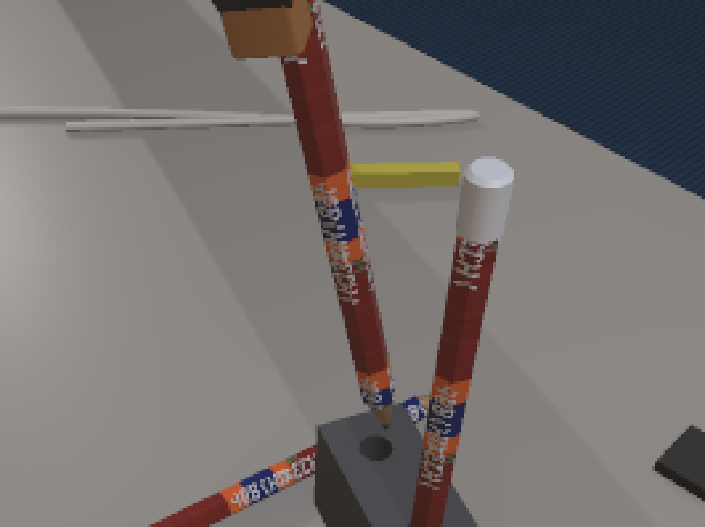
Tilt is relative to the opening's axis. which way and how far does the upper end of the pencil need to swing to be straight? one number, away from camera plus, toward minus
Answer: +7°
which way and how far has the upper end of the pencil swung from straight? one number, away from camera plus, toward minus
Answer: -7°
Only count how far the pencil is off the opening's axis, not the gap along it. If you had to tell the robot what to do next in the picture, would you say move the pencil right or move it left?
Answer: I'd say move it left.
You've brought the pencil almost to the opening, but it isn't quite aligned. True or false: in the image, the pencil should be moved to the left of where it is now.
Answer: True
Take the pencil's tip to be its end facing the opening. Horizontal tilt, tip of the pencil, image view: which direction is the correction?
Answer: Left
